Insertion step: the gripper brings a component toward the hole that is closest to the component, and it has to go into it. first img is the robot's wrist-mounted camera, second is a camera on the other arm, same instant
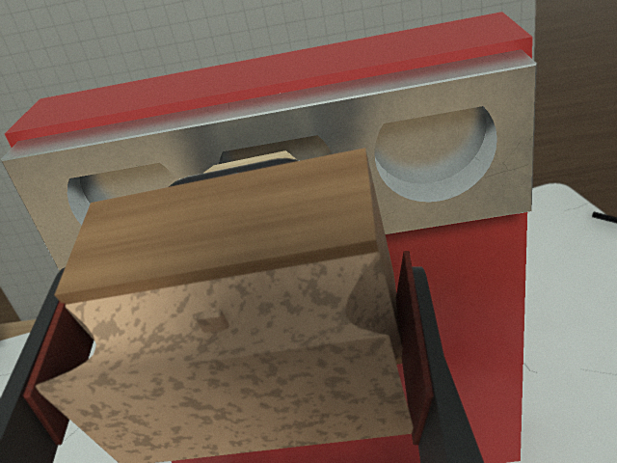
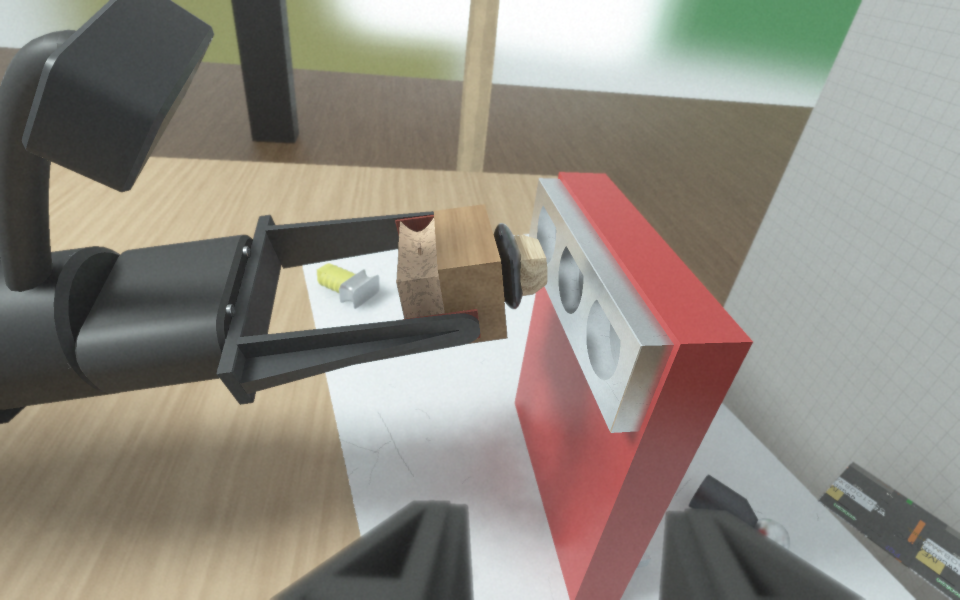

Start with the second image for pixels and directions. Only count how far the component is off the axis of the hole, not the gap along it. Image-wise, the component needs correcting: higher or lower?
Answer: Lower

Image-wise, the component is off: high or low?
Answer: High

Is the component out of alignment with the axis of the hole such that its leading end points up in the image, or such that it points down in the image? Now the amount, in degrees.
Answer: up, 8°

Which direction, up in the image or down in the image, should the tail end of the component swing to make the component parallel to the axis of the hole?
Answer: up

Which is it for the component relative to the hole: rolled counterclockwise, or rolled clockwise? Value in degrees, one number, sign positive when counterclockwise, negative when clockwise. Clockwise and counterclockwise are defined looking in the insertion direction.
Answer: 4

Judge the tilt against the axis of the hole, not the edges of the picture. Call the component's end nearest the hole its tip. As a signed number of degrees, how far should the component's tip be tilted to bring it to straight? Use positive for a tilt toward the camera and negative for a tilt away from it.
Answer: -8°

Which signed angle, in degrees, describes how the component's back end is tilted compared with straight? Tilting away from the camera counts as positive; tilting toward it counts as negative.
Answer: +8°

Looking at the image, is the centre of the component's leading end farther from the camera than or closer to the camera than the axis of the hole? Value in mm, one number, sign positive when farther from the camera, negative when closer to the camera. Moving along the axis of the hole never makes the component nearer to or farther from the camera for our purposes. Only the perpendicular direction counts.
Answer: -1.4

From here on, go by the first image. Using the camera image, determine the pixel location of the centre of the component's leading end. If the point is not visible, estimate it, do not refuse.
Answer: (257, 177)

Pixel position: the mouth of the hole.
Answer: (277, 176)

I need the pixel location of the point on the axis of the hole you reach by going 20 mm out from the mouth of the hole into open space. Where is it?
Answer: (274, 217)

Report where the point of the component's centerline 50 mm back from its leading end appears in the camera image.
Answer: (239, 360)

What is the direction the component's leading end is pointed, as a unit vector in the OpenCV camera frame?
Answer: [0.00, -0.71, 0.71]

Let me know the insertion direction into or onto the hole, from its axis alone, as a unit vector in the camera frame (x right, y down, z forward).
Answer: [-0.01, -0.55, 0.83]

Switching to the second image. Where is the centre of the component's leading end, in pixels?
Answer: (542, 260)

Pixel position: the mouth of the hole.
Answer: (570, 278)

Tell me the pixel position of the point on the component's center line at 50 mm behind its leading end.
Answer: (427, 276)

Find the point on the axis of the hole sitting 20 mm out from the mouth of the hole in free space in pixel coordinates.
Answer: (525, 278)

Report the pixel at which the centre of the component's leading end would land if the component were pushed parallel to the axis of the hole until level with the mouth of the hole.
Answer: (571, 260)

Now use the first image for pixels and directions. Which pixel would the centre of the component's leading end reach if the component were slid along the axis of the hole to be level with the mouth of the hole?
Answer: (260, 153)

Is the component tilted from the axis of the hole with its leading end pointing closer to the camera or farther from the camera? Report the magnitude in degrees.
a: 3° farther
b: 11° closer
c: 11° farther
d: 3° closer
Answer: b

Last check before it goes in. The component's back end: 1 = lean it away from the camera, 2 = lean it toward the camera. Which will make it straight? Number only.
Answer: 2
